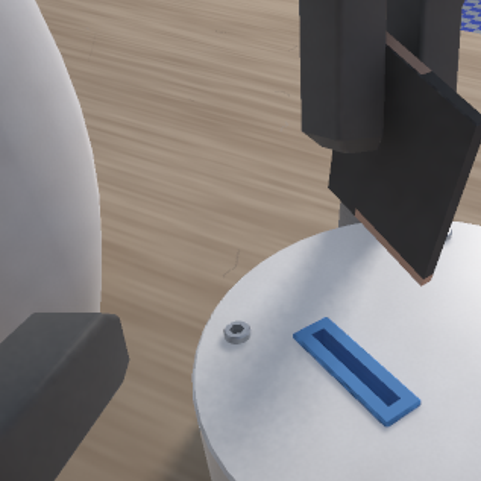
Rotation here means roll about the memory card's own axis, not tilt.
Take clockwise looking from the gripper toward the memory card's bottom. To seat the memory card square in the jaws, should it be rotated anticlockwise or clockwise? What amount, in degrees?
Clockwise, 5.1 degrees
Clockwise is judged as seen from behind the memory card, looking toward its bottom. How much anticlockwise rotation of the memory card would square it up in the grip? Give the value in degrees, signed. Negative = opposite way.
-5.1
